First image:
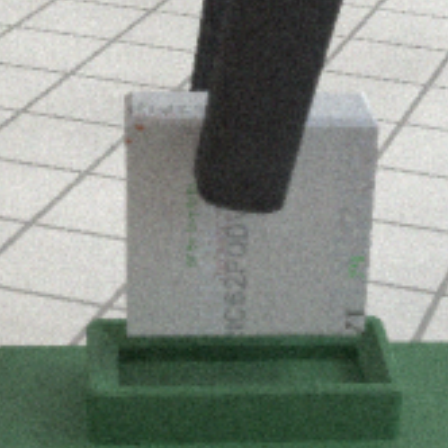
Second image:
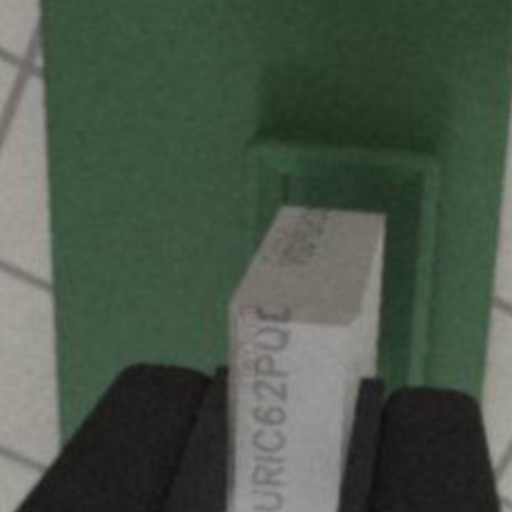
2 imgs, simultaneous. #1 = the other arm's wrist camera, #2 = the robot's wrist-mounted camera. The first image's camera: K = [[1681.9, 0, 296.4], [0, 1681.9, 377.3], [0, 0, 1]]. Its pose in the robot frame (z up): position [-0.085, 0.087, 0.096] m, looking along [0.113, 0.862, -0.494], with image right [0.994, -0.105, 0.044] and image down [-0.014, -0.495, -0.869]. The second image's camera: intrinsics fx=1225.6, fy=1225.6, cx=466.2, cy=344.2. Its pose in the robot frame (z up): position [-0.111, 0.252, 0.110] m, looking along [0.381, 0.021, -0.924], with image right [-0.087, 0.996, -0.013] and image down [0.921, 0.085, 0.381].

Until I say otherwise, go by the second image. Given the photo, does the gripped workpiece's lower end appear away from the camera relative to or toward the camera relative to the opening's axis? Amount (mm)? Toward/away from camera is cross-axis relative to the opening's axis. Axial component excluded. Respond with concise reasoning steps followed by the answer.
The second image: leading end at (328, 345), opening at (332, 328)
The first image: leading end at (243, 321), opening at (241, 351)
Let g be the gap along the axis, d the offset away from the second image's camera, and s the offset to the right in the second image
s ≈ 0.0 mm
In the second image it looks 1.5 mm out along the axis: 0.39 g + 0.92 d = 1.5
In the first image it looks 3.2 mm out along the axis: 0.88 g - 0.07 d + 0.48 s = 3.2
Solving: g = 3.6 mm, d = 0.1 mm
So: 0.1 mm away
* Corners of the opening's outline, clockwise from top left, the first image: (117, 330), (356, 328), (369, 373), (118, 376)
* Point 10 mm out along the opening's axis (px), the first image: (244, 266)
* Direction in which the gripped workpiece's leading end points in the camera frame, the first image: [-0.04, 0.87, 0.49]
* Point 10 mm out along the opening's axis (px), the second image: (318, 374)
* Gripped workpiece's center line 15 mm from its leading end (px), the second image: (304, 422)
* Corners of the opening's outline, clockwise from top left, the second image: (280, 180), (399, 190), (380, 463), (272, 454)
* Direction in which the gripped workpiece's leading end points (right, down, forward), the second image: [0.01, -0.38, 0.92]
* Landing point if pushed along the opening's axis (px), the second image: (332, 329)
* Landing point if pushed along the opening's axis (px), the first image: (242, 351)
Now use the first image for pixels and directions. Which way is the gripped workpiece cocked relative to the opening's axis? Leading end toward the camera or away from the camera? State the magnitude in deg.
0°
